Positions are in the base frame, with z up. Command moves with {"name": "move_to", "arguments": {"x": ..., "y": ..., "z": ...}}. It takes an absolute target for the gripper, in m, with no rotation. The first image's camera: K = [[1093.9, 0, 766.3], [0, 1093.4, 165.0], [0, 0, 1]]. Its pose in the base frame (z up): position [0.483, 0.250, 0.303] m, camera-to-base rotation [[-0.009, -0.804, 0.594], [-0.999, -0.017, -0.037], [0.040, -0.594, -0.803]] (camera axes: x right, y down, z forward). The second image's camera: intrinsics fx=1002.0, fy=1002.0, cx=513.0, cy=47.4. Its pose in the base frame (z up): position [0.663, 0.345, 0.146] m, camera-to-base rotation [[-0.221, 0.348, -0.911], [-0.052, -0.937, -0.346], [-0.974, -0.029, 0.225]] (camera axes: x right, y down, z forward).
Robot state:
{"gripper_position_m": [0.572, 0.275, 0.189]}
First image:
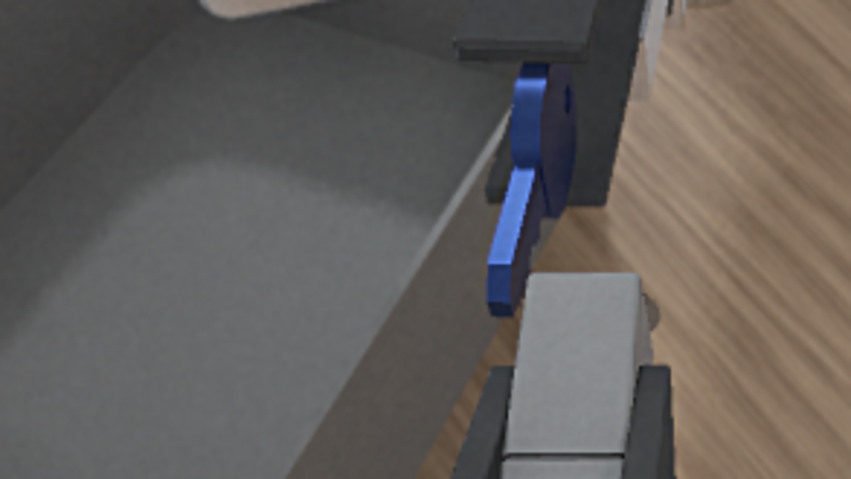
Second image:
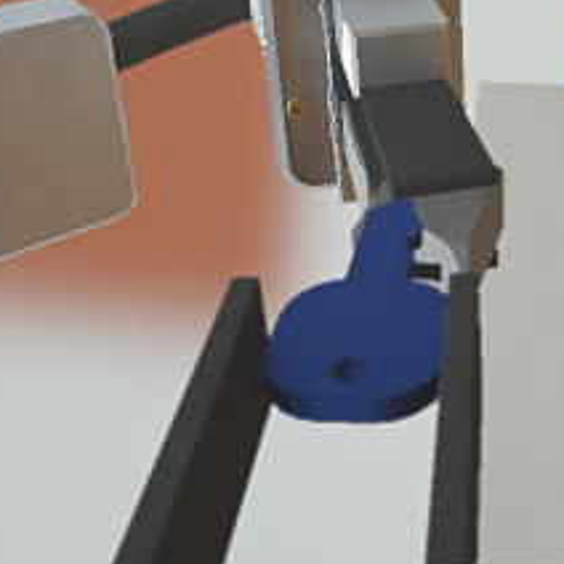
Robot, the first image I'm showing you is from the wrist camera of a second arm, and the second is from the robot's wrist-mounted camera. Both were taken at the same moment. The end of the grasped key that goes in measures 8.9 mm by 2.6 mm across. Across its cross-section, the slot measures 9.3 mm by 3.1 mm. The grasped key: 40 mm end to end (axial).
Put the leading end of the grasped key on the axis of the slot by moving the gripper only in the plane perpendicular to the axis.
{"name": "move_to", "arguments": {"x": 0.572, "y": 0.264, "z": 0.189}}

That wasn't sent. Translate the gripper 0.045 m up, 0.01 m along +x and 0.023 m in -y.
{"name": "move_to", "arguments": {"x": 0.582, "y": 0.252, "z": 0.234}}
